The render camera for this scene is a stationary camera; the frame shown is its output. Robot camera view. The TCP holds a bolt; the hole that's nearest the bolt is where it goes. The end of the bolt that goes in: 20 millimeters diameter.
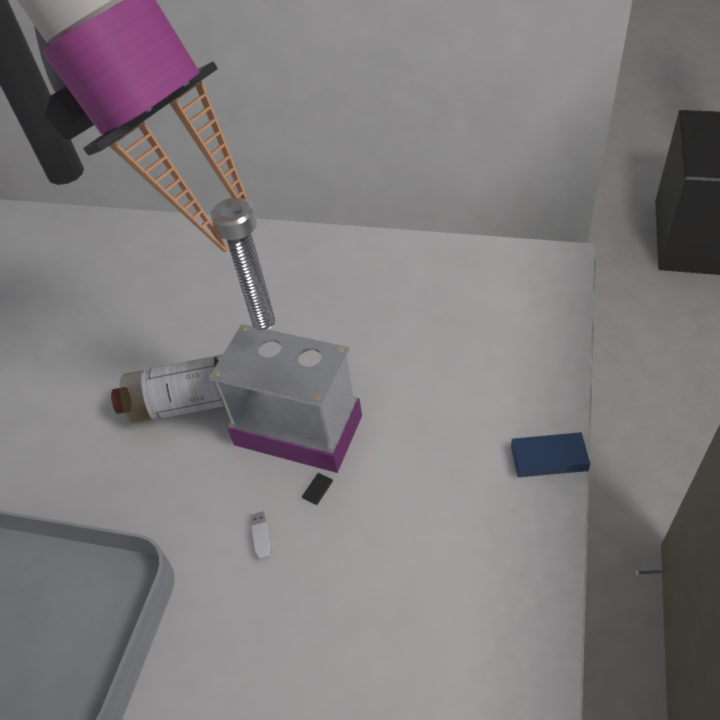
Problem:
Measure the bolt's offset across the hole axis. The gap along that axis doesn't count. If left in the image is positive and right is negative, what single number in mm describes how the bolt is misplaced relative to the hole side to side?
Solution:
-1.6 mm
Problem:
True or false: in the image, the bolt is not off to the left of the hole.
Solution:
True
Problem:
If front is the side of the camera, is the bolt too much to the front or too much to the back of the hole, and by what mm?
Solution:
Too much to the front, 4.5 mm.
